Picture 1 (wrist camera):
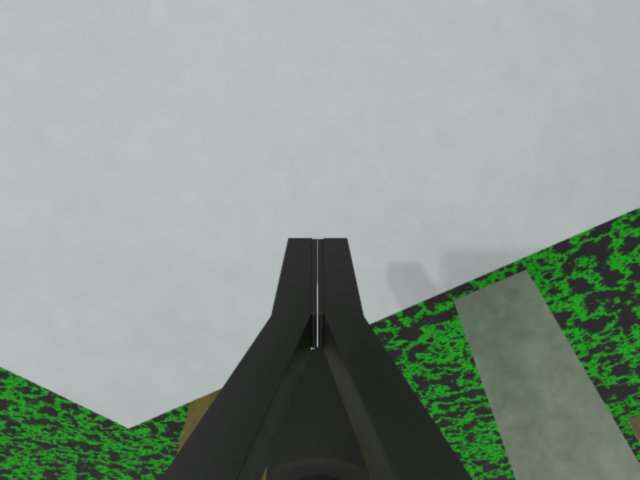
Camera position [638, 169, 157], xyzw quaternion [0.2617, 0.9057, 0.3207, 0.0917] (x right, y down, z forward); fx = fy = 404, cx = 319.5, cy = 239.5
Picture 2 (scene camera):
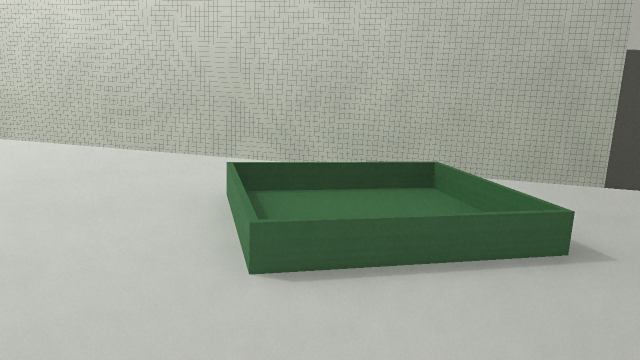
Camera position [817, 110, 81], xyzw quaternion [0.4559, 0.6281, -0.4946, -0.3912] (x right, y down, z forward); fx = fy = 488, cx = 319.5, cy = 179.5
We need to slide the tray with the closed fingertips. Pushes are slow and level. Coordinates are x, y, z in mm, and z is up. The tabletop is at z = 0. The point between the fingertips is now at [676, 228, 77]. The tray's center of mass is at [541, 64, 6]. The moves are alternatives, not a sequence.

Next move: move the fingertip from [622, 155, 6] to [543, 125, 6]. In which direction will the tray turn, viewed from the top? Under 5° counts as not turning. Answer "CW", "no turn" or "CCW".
CCW

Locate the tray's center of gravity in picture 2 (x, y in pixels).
[370, 210]

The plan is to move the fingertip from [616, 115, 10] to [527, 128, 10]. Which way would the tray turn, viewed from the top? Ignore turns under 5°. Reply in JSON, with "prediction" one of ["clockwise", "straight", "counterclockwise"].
{"prediction": "counterclockwise"}

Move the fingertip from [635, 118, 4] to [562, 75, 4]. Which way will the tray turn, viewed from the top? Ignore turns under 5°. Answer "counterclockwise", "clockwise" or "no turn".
no turn

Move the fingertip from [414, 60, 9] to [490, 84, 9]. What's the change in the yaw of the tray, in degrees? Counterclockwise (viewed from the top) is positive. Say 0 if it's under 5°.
-12

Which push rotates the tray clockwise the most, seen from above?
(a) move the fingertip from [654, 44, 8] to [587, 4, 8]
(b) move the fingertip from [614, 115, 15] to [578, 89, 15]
(a)

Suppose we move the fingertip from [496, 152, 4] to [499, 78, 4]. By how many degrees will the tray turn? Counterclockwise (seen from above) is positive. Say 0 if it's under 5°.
21

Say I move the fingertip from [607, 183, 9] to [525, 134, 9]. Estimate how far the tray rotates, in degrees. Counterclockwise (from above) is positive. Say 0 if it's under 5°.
23

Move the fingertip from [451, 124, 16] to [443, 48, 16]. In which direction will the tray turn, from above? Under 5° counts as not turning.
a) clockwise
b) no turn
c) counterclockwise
c

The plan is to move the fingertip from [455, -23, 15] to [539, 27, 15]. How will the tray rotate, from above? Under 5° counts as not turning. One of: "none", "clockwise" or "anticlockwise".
anticlockwise
